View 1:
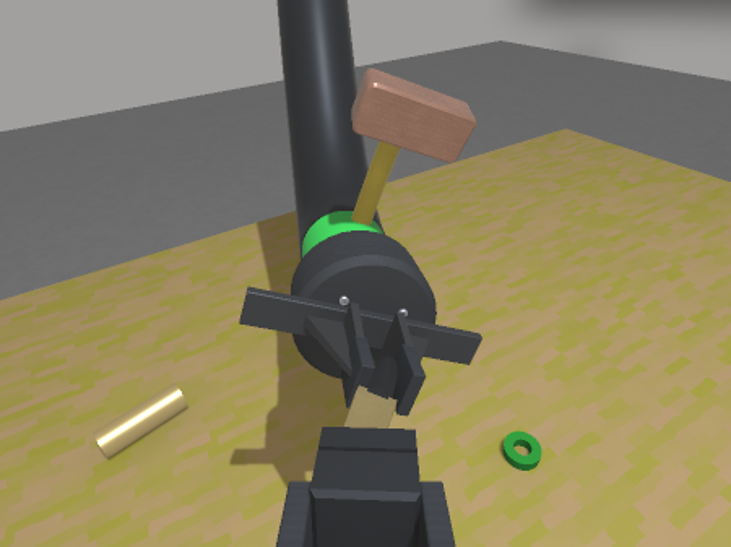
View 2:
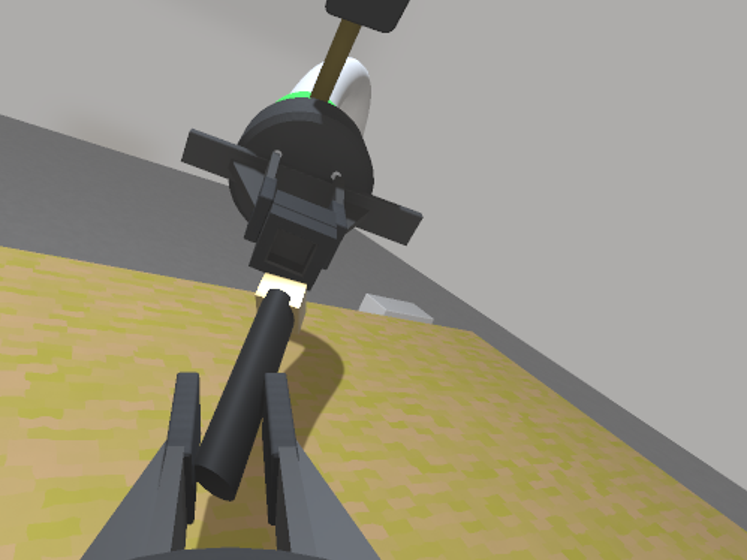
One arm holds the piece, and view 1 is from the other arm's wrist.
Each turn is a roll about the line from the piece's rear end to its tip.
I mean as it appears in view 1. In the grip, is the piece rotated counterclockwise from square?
No
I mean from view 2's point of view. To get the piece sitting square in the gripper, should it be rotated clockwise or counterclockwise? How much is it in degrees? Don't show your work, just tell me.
Clockwise, 6°
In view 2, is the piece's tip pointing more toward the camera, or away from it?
Away
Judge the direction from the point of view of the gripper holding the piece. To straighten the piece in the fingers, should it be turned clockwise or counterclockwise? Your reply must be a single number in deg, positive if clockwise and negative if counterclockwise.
6
